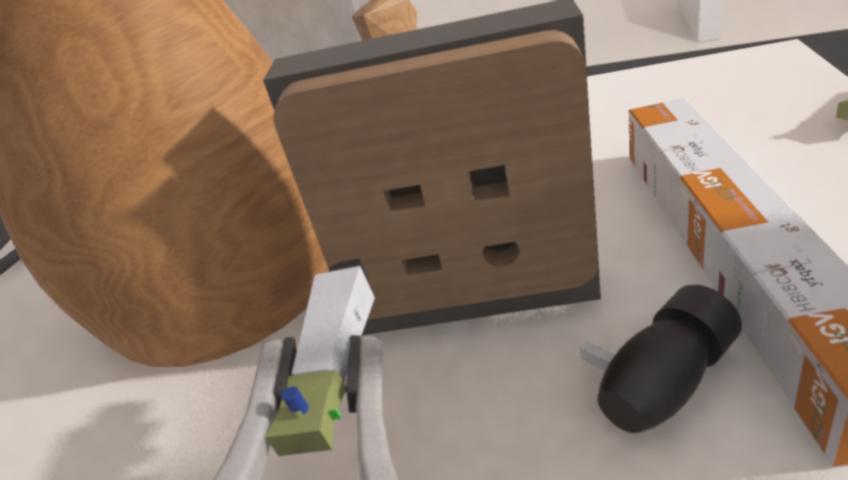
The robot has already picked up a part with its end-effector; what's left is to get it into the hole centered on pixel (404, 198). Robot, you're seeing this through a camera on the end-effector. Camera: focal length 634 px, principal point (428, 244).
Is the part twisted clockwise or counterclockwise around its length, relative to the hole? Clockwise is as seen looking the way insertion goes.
Counterclockwise

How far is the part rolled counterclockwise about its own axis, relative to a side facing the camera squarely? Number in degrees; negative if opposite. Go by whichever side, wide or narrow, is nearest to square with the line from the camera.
34

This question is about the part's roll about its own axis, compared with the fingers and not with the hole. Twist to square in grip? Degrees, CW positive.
+17°

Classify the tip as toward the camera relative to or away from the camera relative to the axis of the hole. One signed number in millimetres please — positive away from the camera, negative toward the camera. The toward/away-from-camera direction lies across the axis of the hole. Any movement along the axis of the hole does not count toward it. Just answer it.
14.1

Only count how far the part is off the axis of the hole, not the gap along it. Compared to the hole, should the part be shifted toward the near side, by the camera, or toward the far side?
Toward the near side, 14.1 mm.

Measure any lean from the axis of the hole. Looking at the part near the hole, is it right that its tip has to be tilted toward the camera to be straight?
No

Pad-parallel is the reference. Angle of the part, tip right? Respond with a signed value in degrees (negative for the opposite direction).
7

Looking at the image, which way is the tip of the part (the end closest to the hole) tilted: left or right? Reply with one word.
right

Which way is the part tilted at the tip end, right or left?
Right

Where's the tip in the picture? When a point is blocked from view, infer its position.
(351, 265)

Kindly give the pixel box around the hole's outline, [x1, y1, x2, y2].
[382, 184, 425, 212]

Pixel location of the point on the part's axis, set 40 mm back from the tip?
(309, 406)

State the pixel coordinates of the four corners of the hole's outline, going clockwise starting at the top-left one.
(382, 191), (420, 184), (425, 206), (389, 212)

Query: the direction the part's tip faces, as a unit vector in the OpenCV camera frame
[0.09, -0.60, 0.80]

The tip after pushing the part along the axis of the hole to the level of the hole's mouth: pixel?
(354, 243)

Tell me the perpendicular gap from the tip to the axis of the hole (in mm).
17.4 mm
